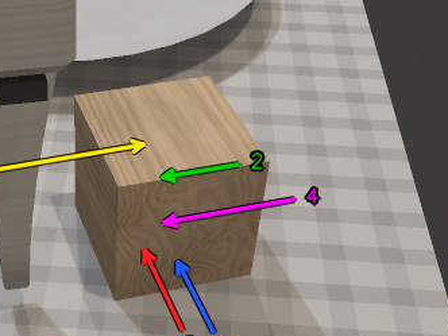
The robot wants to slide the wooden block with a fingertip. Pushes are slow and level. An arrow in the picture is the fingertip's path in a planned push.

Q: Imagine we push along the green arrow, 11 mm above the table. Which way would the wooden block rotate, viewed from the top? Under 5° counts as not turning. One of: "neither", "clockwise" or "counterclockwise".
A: counterclockwise
